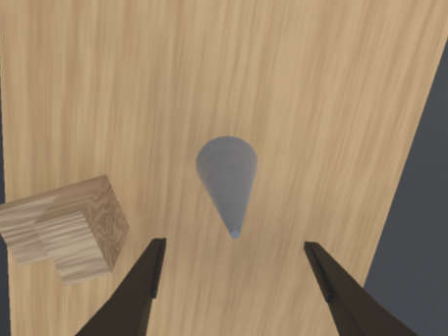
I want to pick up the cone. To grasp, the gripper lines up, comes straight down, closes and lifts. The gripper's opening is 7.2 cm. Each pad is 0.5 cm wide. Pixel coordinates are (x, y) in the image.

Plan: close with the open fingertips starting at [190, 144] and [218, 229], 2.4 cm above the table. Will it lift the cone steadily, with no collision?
No.
